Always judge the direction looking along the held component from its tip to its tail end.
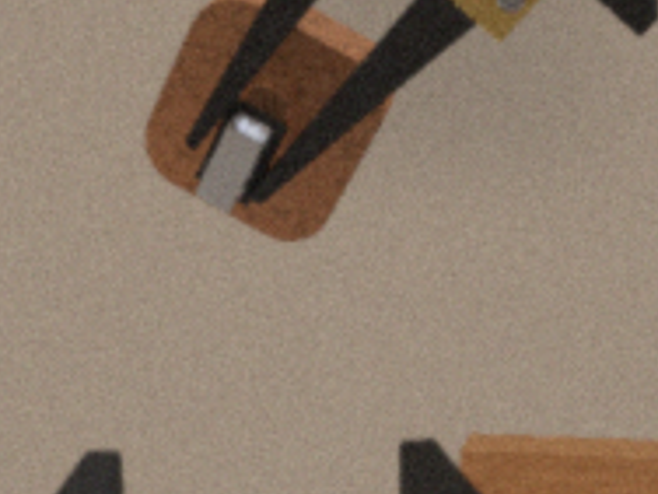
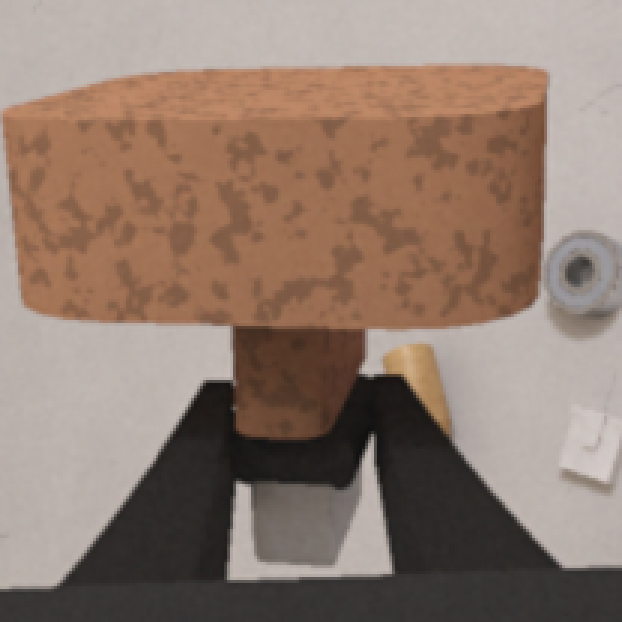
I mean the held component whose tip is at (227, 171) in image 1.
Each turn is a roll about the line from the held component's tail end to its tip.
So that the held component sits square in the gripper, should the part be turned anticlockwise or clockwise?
clockwise
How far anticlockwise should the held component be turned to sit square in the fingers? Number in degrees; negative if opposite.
-12
